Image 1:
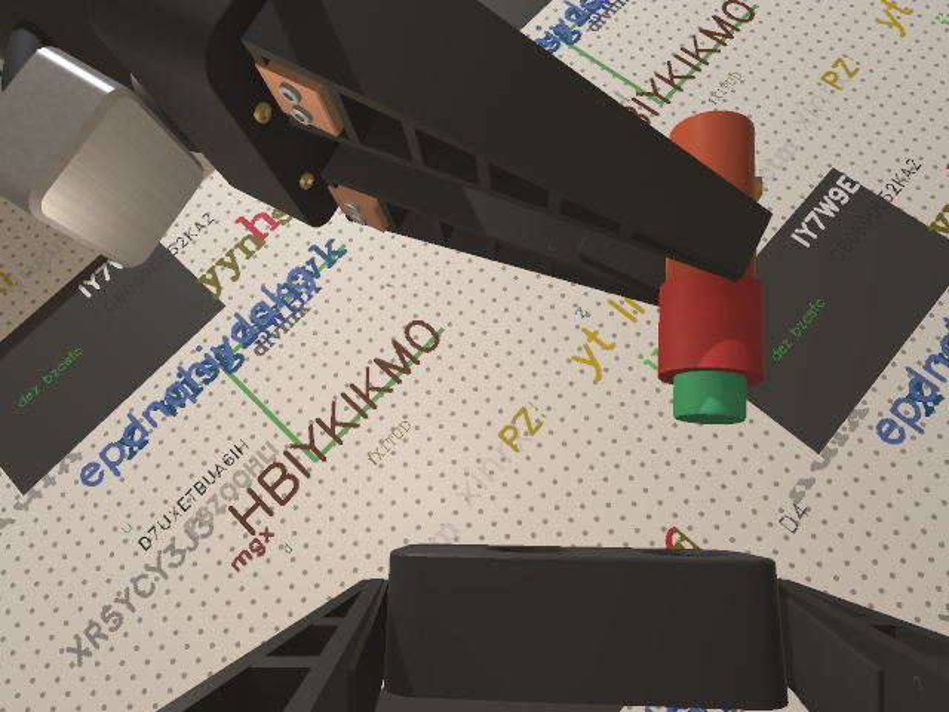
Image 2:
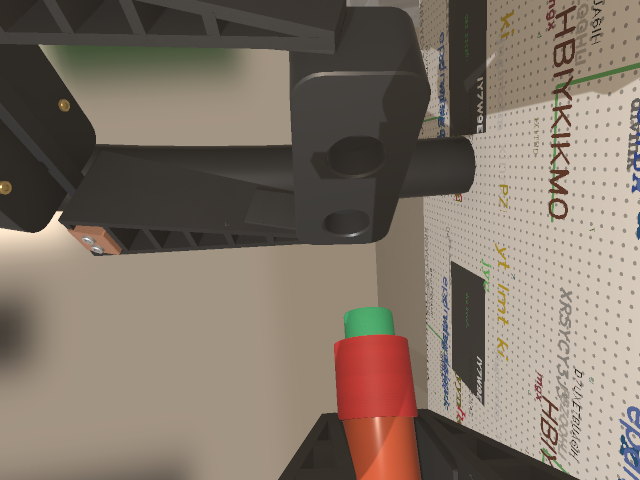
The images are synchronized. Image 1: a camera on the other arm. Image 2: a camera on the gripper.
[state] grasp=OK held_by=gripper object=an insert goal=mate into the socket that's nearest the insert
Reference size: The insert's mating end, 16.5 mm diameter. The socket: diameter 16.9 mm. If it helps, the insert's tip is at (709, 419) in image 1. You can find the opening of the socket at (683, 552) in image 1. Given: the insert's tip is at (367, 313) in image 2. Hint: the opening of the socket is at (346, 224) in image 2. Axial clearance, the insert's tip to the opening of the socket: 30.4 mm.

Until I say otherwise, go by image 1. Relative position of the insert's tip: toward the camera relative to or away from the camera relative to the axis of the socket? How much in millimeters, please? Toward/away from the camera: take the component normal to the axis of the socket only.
away, 8 mm
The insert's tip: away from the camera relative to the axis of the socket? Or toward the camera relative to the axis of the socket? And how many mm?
away, 8 mm
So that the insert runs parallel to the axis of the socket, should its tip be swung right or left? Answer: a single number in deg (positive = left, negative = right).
-4
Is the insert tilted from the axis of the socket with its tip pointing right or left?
left
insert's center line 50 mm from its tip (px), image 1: (710, 227)
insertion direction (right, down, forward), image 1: [-0.02, 0.97, -0.23]
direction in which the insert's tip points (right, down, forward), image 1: [-0.09, 0.97, -0.23]
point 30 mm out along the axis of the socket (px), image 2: (354, 302)
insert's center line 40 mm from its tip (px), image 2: (380, 444)
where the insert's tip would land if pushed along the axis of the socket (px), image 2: (359, 237)
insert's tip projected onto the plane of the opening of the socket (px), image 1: (718, 552)
